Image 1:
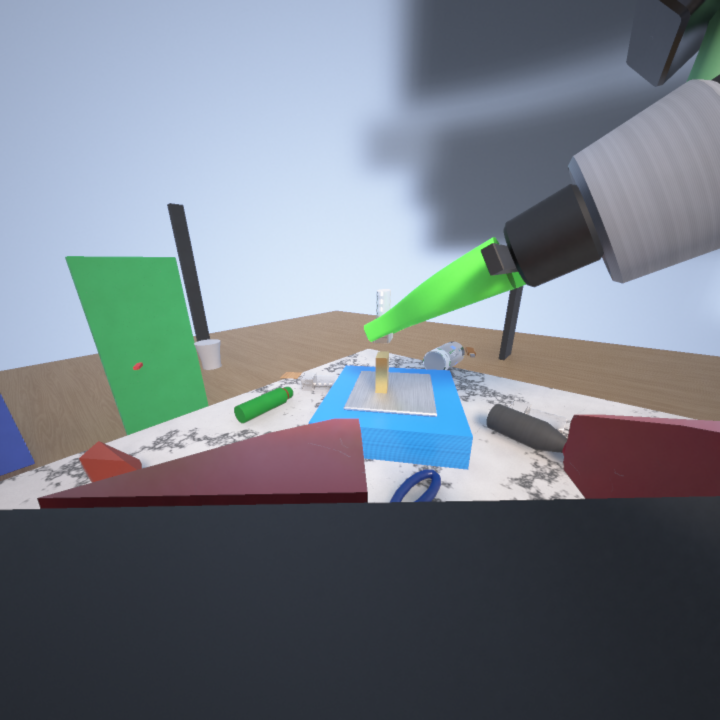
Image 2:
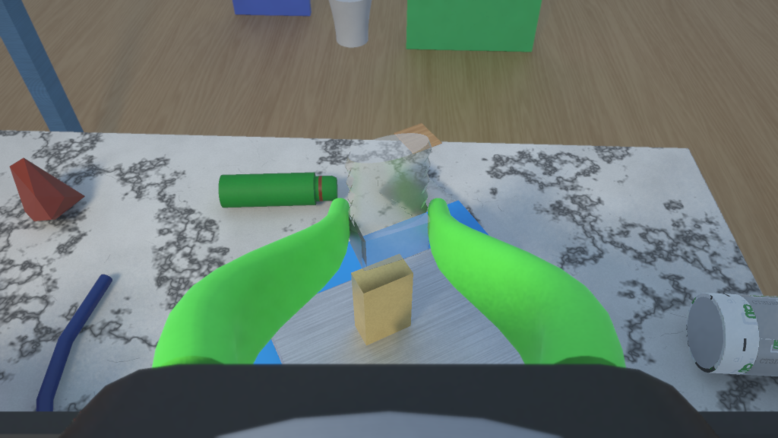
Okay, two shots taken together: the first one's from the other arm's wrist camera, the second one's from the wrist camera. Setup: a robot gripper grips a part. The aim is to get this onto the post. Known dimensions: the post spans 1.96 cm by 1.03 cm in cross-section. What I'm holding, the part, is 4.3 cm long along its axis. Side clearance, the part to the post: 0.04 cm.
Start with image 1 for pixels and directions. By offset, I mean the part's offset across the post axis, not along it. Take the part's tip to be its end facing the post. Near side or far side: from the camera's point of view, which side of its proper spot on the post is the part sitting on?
Far side
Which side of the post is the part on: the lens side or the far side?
the far side
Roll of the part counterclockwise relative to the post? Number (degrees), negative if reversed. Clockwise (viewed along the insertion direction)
-5
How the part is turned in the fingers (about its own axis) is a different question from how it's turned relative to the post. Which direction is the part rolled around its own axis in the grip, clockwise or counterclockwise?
counterclockwise
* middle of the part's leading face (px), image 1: (382, 340)
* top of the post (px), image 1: (382, 354)
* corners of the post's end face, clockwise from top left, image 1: (378, 351), (389, 351), (387, 358), (375, 357)
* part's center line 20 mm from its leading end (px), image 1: (383, 317)
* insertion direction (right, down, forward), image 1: [0.02, 0.94, 0.35]
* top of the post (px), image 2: (382, 272)
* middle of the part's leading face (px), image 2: (389, 246)
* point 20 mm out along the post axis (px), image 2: (381, 234)
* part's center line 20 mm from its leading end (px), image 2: (389, 204)
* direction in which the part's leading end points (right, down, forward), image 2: [0.00, 0.70, 0.72]
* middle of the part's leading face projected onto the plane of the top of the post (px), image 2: (389, 269)
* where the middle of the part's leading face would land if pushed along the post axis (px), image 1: (382, 353)
